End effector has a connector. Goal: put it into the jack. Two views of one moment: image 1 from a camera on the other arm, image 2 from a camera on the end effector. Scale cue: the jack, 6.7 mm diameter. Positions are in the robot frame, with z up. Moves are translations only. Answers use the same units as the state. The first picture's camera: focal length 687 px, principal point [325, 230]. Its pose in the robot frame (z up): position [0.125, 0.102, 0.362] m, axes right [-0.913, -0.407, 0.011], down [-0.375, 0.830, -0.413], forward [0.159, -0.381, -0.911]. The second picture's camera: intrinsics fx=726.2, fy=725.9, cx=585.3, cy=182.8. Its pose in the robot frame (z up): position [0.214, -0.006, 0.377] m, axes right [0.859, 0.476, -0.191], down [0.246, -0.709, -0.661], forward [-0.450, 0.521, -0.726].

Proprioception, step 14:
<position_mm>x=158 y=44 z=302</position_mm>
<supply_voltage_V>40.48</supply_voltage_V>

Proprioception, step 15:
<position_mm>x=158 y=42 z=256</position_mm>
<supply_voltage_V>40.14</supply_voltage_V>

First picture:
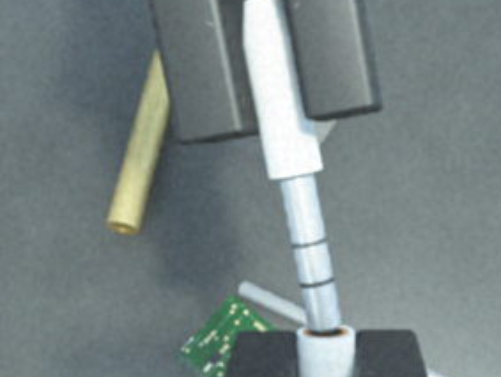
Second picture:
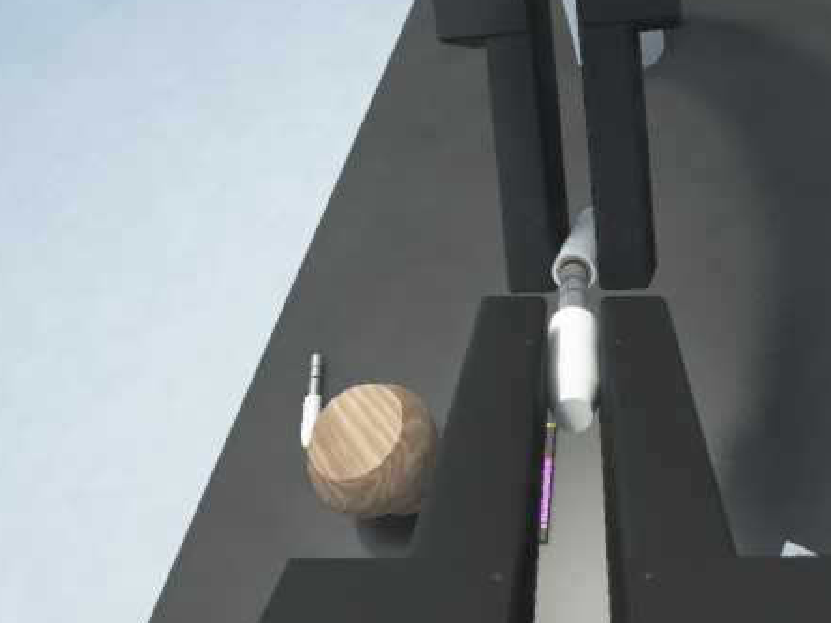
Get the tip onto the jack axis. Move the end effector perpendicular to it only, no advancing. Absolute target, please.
x=158 y=42 z=256

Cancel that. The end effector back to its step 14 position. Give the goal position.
x=158 y=44 z=302
